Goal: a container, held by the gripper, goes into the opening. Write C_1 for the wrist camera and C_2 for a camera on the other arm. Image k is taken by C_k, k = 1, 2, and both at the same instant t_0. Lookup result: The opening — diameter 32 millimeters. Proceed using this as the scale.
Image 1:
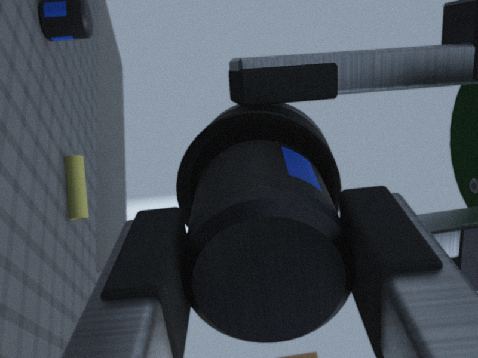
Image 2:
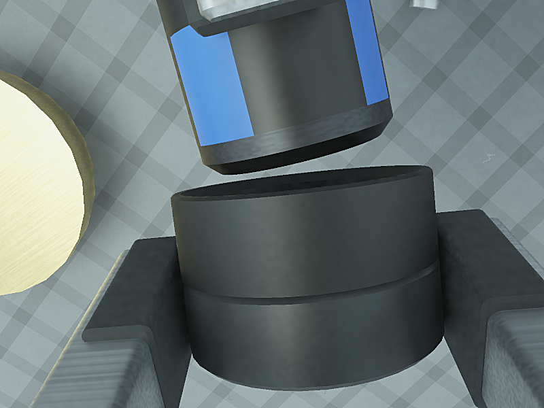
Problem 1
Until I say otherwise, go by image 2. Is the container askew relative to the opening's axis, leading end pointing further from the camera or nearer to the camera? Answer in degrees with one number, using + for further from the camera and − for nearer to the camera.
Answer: 6

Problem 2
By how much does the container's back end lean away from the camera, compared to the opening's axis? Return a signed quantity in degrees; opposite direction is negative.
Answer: -6

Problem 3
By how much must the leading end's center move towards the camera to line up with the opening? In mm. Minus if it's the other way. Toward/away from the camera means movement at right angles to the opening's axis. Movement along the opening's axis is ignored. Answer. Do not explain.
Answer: -0.8

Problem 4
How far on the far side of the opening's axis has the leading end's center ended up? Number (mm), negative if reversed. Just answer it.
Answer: -0.8

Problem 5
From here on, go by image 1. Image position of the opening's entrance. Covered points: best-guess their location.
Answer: (257, 194)

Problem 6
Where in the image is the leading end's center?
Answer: (259, 197)

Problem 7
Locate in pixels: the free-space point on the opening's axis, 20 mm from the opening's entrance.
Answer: (250, 227)

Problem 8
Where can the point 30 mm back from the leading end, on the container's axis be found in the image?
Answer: (268, 280)

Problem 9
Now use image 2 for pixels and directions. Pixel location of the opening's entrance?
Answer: (298, 179)

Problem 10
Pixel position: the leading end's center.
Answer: (299, 152)

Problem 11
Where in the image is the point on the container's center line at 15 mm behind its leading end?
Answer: (274, 47)

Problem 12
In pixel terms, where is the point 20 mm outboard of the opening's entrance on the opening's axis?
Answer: (284, 41)

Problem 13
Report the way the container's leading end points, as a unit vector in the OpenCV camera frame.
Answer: [0.25, 0.95, 0.20]

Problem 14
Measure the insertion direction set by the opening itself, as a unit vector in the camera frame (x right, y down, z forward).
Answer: [0.11, 0.99, 0.12]

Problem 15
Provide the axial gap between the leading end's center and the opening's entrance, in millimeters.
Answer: 4.0 mm

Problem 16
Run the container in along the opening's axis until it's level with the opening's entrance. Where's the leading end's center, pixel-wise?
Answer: (302, 179)

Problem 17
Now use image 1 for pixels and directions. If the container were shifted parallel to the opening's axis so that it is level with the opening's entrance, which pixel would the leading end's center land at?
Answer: (260, 191)

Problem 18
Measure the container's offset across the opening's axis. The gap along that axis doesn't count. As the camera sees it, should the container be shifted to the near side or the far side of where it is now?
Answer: the far side

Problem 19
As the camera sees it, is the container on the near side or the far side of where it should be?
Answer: the near side
